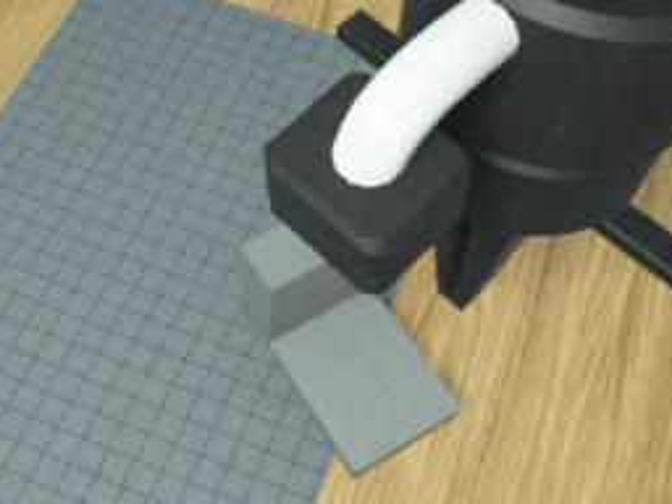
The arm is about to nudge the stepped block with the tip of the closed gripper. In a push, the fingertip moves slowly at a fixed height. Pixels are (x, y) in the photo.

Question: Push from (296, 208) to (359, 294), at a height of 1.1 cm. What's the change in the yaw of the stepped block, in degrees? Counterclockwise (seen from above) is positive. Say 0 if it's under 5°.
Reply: -31
